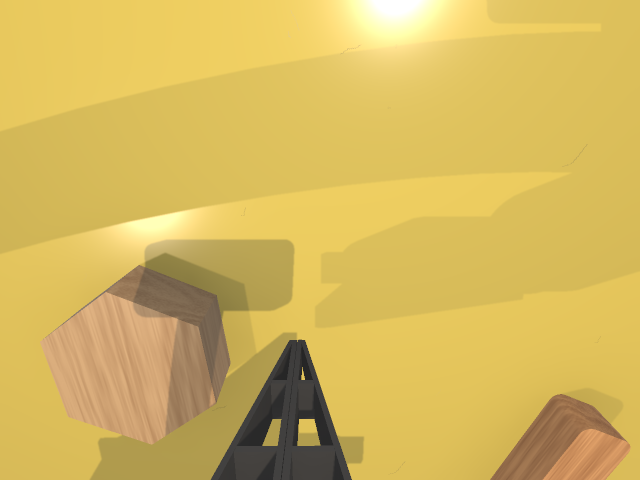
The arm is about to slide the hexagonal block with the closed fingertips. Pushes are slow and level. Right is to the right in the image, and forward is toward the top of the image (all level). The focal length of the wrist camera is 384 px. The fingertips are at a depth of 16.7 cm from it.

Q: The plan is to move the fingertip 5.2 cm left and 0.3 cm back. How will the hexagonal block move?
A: It slides along with almost no turn.

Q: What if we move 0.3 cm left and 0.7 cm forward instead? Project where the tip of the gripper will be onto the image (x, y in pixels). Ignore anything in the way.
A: (290, 336)

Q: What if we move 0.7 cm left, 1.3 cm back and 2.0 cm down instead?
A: (286, 350)

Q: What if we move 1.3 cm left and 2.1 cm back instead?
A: (268, 390)
